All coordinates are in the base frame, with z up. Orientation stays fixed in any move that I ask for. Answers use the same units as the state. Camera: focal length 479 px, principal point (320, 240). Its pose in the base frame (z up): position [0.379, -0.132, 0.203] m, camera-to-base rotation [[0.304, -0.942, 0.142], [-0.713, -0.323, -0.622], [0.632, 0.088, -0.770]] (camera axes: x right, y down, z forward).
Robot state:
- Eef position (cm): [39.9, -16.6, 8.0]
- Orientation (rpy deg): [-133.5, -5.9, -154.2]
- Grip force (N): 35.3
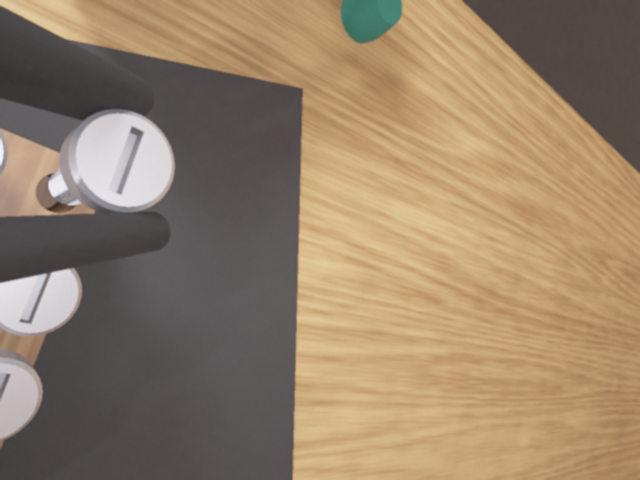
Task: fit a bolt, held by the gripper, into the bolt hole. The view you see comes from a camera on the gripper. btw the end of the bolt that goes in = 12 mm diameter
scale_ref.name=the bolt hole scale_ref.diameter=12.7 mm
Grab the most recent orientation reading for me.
[-133.5, -5.9, -154.2]
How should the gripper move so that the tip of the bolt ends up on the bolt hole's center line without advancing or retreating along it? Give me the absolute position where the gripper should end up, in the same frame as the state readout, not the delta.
[39.6, -16.4, 8.0]
